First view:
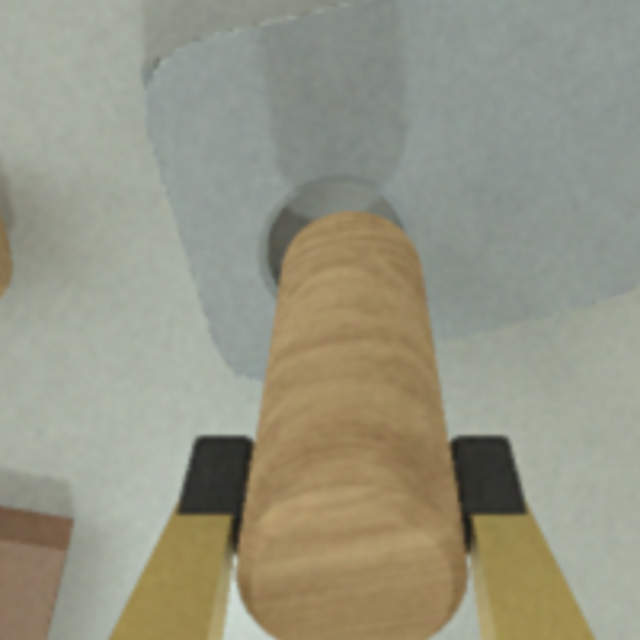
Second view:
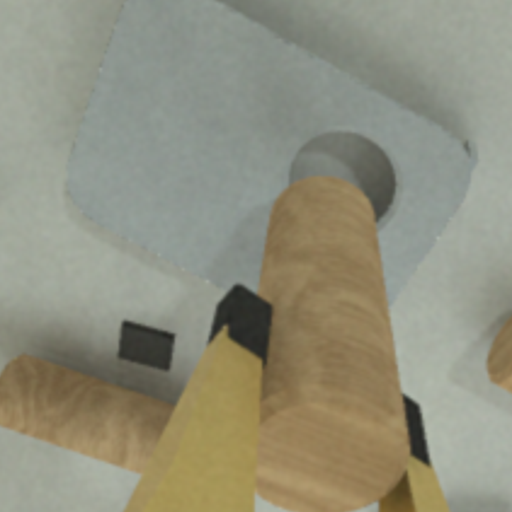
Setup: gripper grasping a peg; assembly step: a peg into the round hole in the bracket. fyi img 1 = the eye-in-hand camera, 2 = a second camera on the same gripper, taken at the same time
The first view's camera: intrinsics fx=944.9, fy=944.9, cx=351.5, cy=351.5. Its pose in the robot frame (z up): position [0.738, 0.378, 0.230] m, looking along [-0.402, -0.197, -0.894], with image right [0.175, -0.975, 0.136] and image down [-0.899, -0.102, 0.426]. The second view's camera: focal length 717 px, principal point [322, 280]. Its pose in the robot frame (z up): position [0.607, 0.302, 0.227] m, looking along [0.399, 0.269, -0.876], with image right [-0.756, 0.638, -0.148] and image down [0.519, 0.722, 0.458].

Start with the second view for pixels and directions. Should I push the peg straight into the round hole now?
No. Tilt the peg's tail end 8.7° to the left, pivoting on its tip. Shift the peg 1.4 mm to the right and 3.2 mm toward the viewer. Then guide it straight in.
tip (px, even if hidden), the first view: [352, 273]
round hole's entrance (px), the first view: [338, 253]
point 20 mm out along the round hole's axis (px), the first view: [349, 285]
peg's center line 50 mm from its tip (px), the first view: [352, 407]
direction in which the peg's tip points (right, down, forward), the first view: [0.00, -0.49, 0.87]
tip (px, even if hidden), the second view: [322, 222]
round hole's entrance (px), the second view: [341, 185]
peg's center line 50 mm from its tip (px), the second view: [321, 324]
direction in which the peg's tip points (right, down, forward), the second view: [0.00, -0.49, 0.87]
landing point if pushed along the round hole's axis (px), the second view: [333, 193]
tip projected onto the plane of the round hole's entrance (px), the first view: [338, 238]
